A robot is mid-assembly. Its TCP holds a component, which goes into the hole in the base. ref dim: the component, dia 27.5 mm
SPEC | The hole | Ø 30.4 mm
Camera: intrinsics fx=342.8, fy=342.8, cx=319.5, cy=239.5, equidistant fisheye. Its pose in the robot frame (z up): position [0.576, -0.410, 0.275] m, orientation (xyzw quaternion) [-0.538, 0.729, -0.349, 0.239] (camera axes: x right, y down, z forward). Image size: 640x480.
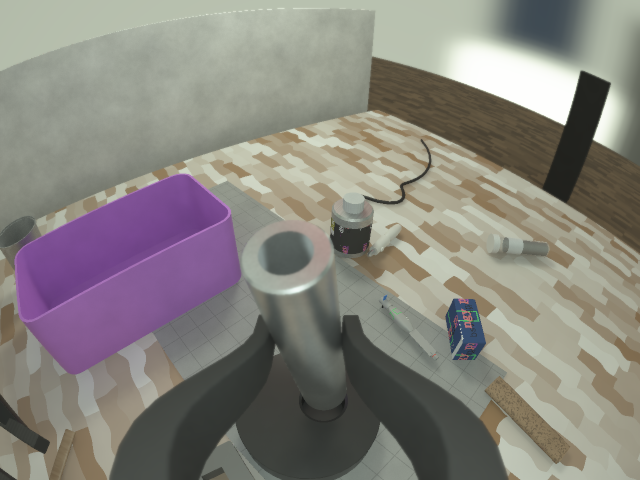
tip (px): (324, 389)
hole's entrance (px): (323, 400)
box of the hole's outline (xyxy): [301, 381, 345, 419]
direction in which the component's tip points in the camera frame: [0.09, 0.66, 0.74]
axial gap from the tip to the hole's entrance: 32.3 mm
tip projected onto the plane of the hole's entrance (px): (322, 408)
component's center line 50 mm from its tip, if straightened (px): (328, 346)

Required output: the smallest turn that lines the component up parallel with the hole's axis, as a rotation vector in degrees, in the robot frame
[9, 6, 0]

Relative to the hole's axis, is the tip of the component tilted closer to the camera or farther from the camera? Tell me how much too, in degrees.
farther, 9°

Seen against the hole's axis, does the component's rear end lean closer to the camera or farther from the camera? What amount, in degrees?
closer, 9°

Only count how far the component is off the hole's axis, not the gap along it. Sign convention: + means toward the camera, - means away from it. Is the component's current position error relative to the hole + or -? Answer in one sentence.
The error is +.

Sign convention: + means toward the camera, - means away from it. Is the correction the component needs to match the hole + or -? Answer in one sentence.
The correction is -.

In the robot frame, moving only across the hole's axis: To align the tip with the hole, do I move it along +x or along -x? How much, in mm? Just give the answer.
+x, 5.8 mm

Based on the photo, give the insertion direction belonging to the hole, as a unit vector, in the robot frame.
[0.00, 0.00, -1.00]

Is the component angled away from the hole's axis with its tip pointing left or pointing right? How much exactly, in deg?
right, 6°

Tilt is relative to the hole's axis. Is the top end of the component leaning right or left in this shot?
Left.

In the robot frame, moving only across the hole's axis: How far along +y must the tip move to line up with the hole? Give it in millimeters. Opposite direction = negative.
-2.6

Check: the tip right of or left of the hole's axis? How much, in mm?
left, 0.1 mm
